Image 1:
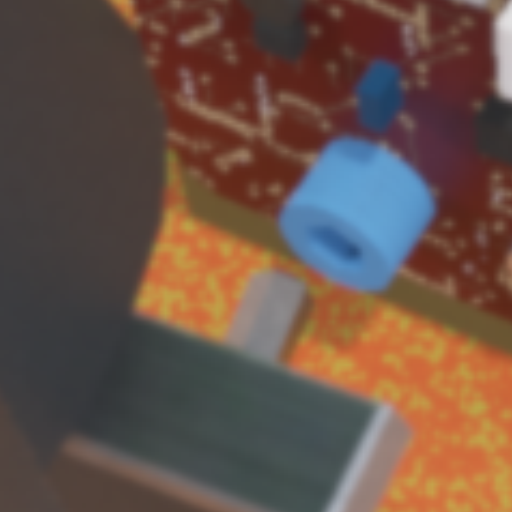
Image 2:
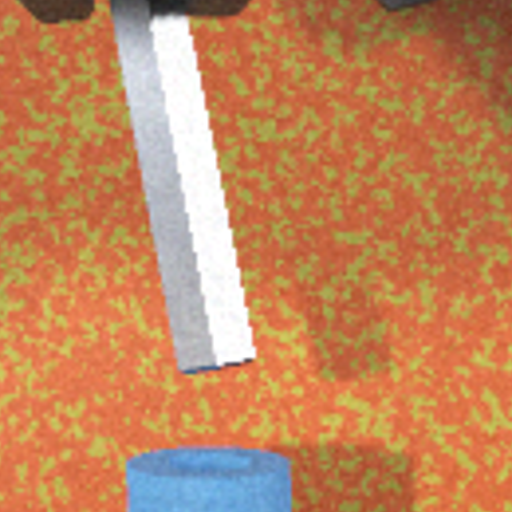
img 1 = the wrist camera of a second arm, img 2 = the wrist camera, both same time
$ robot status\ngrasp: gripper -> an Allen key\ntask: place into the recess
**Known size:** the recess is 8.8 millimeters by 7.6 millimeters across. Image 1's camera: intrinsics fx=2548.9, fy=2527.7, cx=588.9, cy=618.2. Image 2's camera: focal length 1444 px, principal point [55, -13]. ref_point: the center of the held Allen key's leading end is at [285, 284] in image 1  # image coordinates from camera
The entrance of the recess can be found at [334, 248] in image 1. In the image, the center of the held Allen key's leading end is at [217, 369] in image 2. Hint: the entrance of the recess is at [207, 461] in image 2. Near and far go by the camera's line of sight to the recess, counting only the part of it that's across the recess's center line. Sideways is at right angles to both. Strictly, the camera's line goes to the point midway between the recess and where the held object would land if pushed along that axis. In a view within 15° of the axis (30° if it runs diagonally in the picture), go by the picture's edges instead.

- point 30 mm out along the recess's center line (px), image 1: [202, 440]
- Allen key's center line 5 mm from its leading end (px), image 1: [270, 321]
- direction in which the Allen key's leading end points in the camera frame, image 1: [0.30, -0.89, 0.34]
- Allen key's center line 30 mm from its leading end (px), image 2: [155, 50]
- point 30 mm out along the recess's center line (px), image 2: [195, 133]
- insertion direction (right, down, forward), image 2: [0.02, 0.99, -0.13]
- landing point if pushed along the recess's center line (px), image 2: [220, 467]
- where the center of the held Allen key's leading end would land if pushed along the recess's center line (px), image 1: [322, 230]
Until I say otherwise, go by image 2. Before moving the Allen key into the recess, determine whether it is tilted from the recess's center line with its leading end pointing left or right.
right
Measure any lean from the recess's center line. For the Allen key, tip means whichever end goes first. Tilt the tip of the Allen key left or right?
Left
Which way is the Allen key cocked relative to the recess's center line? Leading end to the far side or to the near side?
near side
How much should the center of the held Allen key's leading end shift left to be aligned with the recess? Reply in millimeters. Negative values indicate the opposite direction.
1.2
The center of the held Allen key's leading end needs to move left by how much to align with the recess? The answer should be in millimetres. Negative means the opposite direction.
1.2
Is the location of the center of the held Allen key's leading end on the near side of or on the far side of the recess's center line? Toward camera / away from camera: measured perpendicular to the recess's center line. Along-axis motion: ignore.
near side
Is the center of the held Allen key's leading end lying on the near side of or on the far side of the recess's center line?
near side
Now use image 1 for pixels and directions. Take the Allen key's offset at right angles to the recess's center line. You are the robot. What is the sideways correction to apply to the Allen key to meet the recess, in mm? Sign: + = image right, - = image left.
+2.3 mm
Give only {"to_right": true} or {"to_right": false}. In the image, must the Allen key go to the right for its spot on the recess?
{"to_right": true}
